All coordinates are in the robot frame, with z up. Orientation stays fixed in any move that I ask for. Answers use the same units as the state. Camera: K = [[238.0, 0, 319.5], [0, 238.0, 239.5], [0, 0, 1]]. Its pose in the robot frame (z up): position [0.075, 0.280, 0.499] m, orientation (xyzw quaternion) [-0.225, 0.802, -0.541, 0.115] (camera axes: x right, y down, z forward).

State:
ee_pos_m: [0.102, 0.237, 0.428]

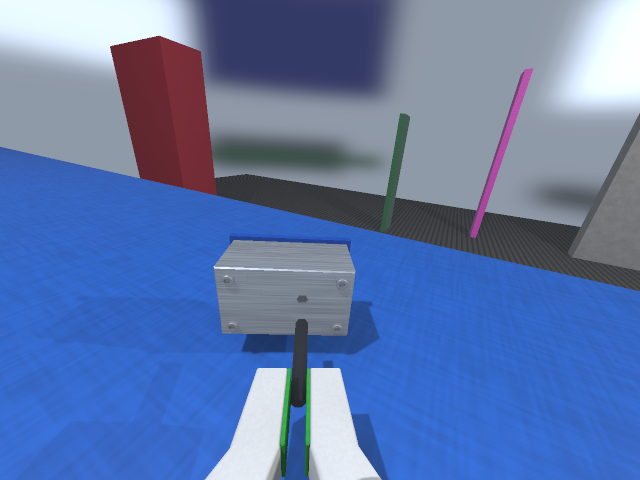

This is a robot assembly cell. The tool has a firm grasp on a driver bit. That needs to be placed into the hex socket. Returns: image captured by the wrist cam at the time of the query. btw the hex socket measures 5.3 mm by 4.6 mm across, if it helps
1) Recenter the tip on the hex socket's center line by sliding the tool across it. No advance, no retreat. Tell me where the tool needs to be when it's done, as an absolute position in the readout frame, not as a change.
[0.102, 0.237, 0.432]
